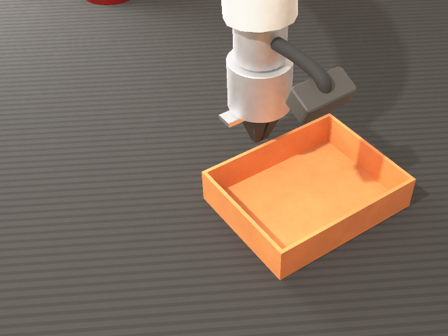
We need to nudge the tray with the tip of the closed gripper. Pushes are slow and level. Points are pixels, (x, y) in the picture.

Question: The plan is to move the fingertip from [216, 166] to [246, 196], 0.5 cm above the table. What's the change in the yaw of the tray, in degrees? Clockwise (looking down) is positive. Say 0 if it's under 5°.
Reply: -13
